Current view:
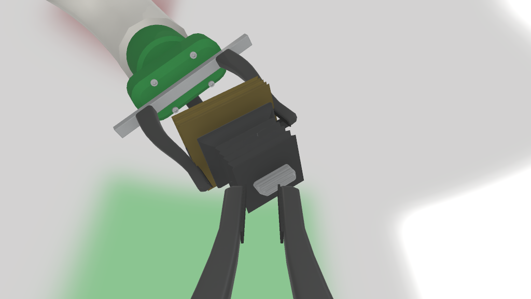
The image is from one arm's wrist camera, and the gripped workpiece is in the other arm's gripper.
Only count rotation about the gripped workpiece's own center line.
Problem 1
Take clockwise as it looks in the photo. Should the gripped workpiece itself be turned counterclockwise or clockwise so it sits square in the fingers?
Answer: counterclockwise
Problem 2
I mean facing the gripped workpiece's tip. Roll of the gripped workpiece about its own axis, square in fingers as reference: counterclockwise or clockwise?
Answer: clockwise
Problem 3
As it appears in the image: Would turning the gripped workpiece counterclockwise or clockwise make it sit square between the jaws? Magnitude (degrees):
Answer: 12° counterclockwise
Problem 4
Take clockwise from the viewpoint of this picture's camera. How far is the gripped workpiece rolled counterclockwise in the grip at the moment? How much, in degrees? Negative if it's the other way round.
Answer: -12
